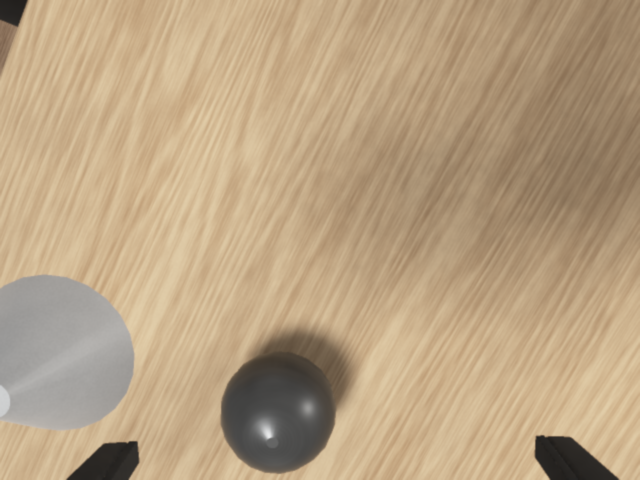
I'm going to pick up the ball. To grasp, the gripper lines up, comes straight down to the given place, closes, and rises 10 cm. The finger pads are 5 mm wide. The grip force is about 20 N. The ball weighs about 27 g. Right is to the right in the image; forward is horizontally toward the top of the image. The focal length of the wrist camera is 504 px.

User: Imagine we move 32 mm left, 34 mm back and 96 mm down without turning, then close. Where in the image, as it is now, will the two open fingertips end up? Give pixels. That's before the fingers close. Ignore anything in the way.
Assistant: (154, 387) and (350, 384)

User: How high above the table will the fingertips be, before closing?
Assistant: 13 mm

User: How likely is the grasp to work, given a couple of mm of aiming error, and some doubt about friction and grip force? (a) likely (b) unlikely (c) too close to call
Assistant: a

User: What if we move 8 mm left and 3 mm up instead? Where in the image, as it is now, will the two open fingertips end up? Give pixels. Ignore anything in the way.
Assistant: (96, 458) and (499, 452)

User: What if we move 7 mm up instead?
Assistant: (124, 473) and (550, 468)

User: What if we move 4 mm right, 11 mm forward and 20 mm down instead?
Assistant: (183, 358) and (518, 353)

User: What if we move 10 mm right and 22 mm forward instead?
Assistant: (185, 347) and (596, 340)

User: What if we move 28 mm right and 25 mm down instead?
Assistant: (287, 394) and (607, 389)

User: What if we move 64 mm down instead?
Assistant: (211, 337) and (454, 333)
